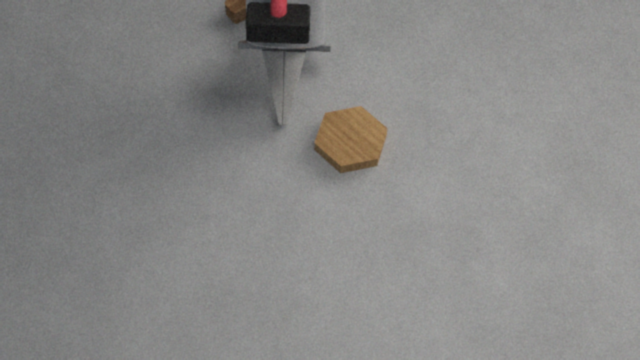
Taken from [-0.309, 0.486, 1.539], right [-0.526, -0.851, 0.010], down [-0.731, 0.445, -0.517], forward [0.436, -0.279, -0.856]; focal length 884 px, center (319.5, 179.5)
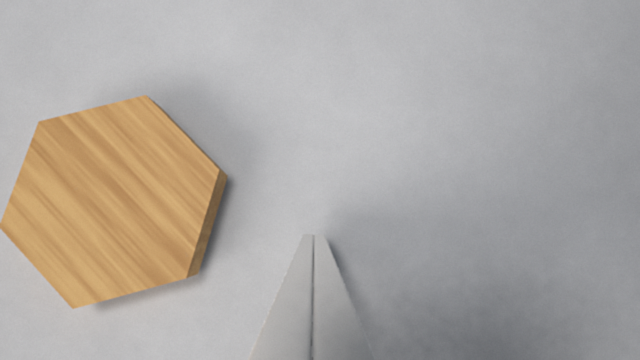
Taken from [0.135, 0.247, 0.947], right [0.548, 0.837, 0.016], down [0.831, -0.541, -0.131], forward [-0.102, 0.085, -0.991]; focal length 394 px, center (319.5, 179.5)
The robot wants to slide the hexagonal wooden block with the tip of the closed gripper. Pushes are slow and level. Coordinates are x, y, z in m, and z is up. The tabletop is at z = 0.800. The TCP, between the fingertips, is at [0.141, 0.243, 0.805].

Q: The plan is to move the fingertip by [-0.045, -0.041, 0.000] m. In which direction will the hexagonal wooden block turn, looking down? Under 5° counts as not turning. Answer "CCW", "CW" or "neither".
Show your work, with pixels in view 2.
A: The push goes from [313, 250] to [147, 207].
In view 2, it goes mostly left.
The center of mass is at [120, 199].
The push's line passes through the center of mass.
Pushing left, through the center of mass, slides it with almost no turn.
Answer: neither

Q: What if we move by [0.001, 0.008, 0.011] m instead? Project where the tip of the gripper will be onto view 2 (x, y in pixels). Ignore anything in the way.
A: [333, 241]

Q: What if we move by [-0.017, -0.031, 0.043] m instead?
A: [168, 270]

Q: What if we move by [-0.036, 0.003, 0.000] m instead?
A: [267, 162]

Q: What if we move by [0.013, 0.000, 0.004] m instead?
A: [333, 282]
